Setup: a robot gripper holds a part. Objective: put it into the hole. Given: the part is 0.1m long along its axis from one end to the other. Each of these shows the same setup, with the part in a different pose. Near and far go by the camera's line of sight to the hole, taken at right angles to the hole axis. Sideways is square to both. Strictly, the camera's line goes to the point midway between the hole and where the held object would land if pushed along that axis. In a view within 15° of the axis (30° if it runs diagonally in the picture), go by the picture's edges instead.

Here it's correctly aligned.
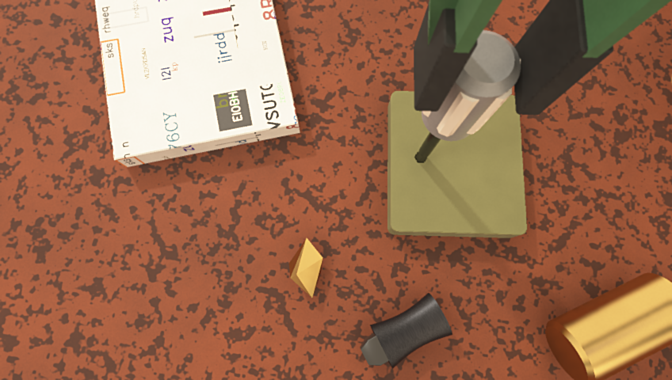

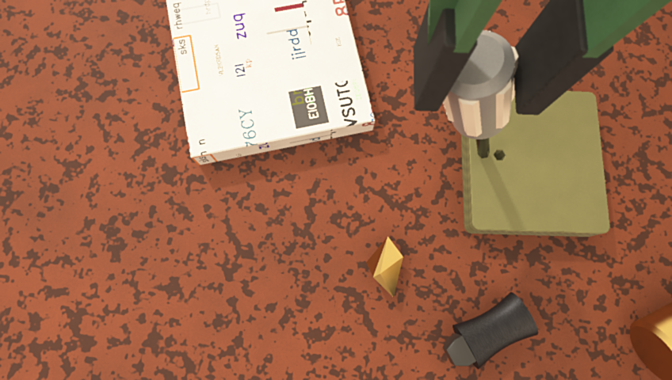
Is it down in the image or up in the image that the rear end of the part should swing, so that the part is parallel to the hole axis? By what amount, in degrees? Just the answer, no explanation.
Up, 0.6°
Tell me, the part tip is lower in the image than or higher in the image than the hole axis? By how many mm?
Higher, 0.4 mm
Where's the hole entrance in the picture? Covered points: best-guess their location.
(499, 154)

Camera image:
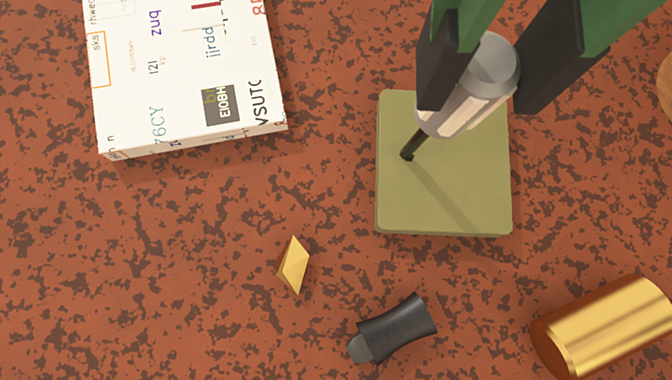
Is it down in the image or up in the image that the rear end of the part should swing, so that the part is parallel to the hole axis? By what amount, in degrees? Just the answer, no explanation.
Up, 0.6°
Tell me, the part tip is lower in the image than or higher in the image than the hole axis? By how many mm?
Higher, 0.6 mm
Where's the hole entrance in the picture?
(408, 156)

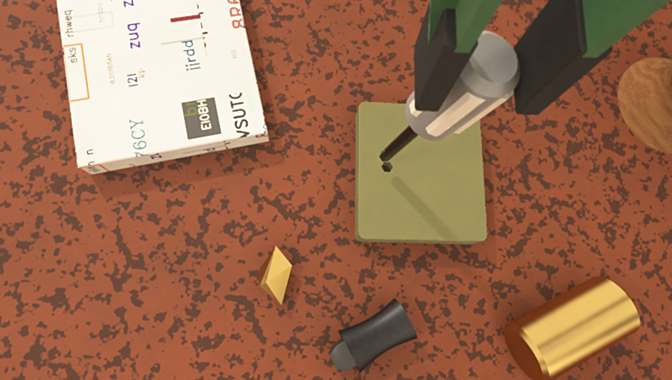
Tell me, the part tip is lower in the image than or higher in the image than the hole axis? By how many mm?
Higher, 2.1 mm
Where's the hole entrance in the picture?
(387, 166)

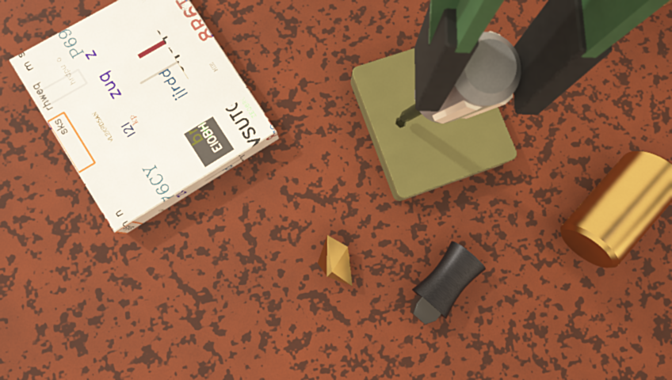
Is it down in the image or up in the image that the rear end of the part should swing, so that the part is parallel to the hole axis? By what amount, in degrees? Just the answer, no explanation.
Up, 9.0°
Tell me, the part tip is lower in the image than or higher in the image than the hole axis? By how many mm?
Higher, 1.0 mm
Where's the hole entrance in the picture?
(401, 122)

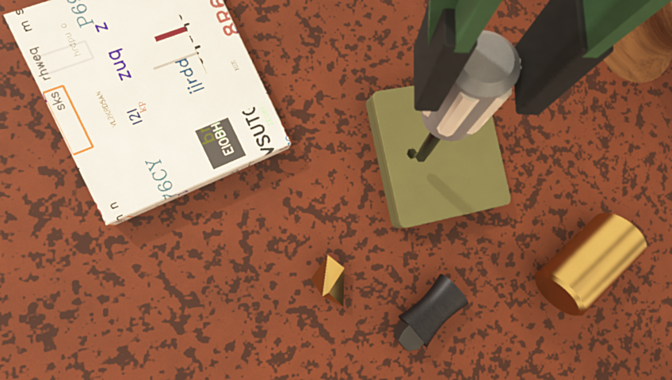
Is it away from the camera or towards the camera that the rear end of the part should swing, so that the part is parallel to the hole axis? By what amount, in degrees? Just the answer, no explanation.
Away, 7.7°
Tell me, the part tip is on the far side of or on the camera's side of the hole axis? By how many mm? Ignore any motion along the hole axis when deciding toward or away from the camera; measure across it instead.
Camera's side, 2.1 mm
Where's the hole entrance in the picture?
(412, 153)

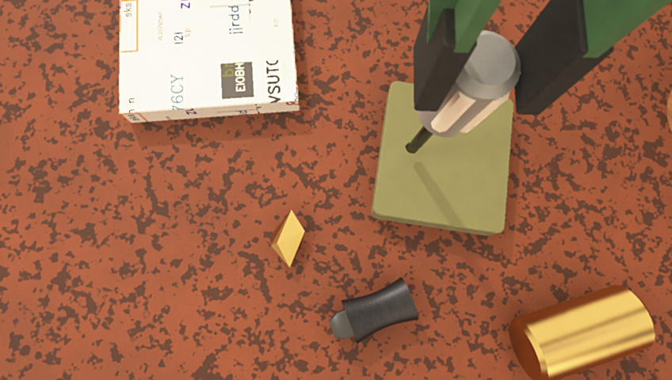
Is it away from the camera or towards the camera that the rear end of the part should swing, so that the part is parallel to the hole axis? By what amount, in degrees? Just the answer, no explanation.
Away, 0.8°
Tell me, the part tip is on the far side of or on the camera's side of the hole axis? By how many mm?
Camera's side, 3.0 mm
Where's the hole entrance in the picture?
(411, 147)

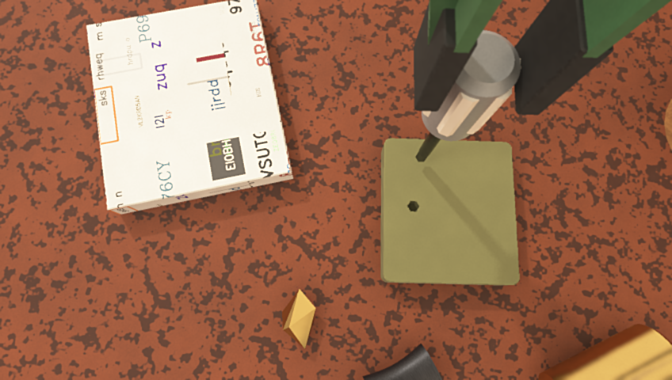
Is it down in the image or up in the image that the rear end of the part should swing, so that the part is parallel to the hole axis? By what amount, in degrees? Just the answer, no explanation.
0.0°
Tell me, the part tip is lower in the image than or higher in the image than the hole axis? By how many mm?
Higher, 24.0 mm
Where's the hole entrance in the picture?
(413, 206)
